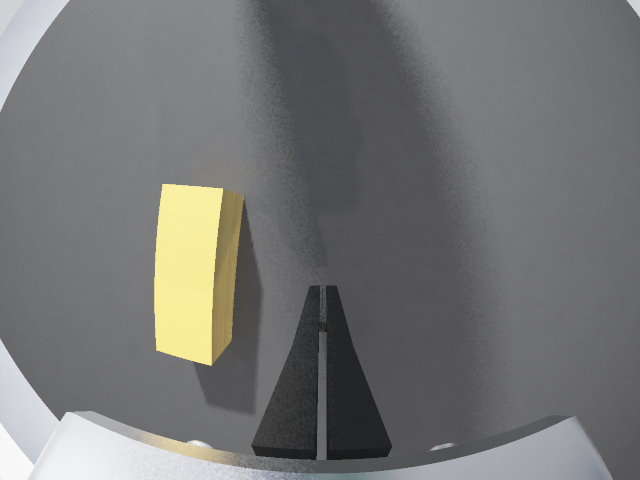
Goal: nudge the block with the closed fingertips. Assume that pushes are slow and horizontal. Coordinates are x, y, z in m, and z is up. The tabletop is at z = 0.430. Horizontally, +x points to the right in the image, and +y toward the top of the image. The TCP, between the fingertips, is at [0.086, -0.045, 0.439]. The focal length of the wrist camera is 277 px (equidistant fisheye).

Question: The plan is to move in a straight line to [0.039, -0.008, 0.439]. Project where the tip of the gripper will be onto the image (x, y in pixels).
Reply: [208, 196]

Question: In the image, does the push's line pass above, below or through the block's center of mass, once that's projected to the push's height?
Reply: Above it

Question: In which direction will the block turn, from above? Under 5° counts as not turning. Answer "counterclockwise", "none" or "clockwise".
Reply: counterclockwise

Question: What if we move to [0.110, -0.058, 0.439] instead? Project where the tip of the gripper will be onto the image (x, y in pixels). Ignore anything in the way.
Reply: [381, 318]
